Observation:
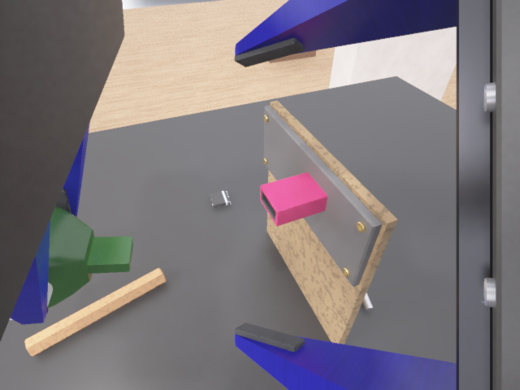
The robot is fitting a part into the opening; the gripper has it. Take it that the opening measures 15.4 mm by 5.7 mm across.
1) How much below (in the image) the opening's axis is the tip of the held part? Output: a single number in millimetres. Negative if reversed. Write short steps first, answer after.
Tip at [131, 253], opening at [268, 205]
Gap along the axis ≈ 64.6 mm
Pushed straight in, it lands at [267, 211]
Its miss has a component of 5.8 px down in the image
Scale that way ≈ 2.06 px/mm
Offset = 5.8 / 2.06 = 2.8 mm
=> 2.8
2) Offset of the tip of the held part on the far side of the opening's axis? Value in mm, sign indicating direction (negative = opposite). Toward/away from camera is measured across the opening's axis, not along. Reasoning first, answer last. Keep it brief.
Tip at [131, 253], opening at [268, 205]
Gap along the axis ≈ 64.6 mm
Pushed straight in, it lands at [267, 211]
Its miss has a component of 2.4 px away from the camera
Scale that way ≈ 0.62 px/mm
Offset = 2.4 / 0.62 = 3.9 mm
=> 3.9
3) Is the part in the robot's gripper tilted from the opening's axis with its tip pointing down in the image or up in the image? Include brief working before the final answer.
Tip at [131, 253]
20 mm back along its center line: [79, 255]
If it were straight, that would be at [81, 268]
The difference has a component of 13.6 px up in the image
At about 2.41 px/mm, that's 13.6 / 2.41 = 5.6 mm
Its rear end leans asin(5.6 / 20) = 16° that way, so its tip points down in the image
=> Down
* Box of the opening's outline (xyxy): [261, 191, 275, 220]
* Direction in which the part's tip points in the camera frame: [0.96, 0.02, 0.27]
